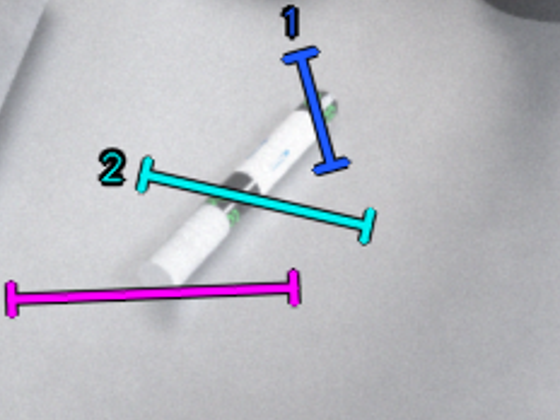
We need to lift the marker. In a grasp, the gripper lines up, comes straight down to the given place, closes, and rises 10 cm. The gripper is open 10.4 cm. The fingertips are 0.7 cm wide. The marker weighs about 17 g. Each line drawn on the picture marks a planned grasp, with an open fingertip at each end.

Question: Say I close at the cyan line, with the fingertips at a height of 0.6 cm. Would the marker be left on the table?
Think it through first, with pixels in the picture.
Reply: Open fingertips: (144, 174) and (367, 226)
Way in: clear.
The fingers overlap it by 1.0 cm from their tips.
Width at the pads: 1.5 cm
Once gripped, the pads press on it head-on.
Weight: about 17 g
Center of mass: (248, 182), 0.8 cm horizontally from the middle of where it's gripped
The pads can hold that.
Answer: No.
